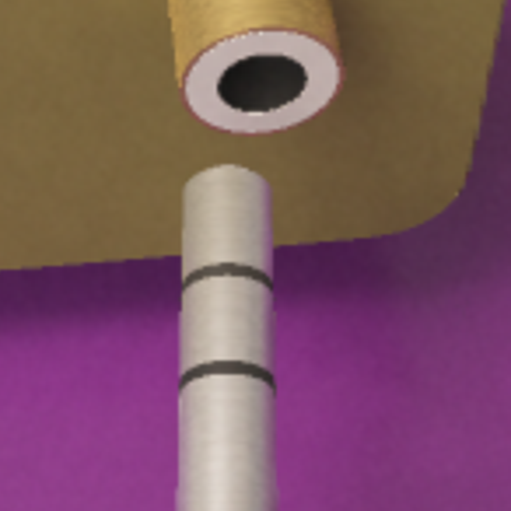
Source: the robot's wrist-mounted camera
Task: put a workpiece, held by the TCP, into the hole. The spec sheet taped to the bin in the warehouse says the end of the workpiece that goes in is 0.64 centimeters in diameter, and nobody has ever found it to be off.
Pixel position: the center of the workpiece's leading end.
[227, 183]
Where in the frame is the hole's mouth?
[262, 83]
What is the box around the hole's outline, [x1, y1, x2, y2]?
[217, 52, 307, 112]
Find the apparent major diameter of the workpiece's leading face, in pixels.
60 px
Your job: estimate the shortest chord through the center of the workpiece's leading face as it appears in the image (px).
36 px
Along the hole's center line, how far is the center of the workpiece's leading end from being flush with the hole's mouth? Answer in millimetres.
9 mm
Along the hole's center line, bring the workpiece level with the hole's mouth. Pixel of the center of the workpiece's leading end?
[215, 91]
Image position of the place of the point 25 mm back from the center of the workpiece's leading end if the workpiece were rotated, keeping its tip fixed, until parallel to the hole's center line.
[270, 497]
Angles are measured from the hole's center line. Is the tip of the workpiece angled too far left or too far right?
Too far right
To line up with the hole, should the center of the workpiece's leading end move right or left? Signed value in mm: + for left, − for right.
-4
